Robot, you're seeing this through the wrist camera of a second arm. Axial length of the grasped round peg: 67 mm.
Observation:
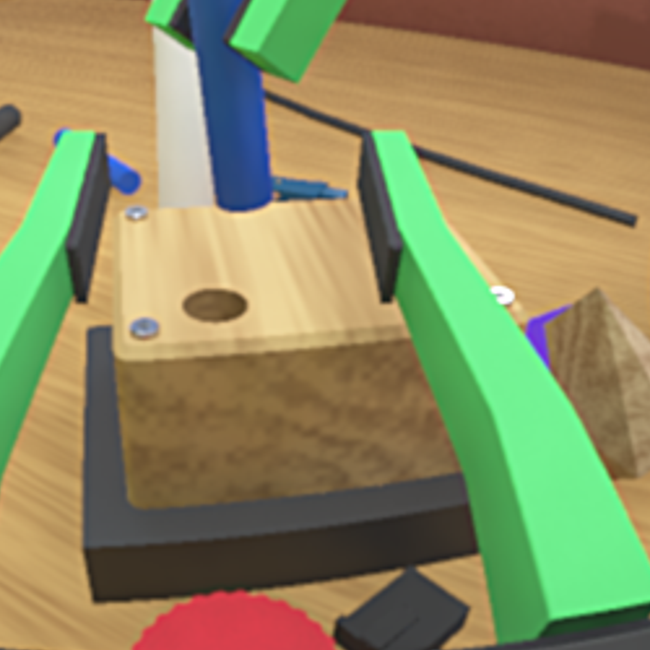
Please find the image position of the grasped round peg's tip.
(244, 199)
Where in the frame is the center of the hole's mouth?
(215, 304)
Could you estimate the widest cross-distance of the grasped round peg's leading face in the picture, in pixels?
59 px
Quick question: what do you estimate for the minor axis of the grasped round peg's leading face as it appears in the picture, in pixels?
26 px
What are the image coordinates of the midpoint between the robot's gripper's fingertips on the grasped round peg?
(218, 50)
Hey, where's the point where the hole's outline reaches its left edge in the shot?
(181, 304)
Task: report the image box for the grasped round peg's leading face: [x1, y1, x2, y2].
[214, 186, 273, 213]
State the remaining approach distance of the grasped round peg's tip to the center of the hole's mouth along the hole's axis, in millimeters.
15.2 mm
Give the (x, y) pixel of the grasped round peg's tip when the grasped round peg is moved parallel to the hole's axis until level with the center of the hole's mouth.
(243, 270)
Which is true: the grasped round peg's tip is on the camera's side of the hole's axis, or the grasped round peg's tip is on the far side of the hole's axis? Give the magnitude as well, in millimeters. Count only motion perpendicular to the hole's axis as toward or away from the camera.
Far side, 12.9 mm
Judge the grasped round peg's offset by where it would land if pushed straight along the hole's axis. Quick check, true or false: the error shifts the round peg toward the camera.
False
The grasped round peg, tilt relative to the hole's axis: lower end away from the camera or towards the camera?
Away
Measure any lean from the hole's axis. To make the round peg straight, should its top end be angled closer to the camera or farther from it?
It should be angled farther from the camera.
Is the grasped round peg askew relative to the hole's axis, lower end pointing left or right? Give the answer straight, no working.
Right
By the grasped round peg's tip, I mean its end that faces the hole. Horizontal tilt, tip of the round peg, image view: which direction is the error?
Right
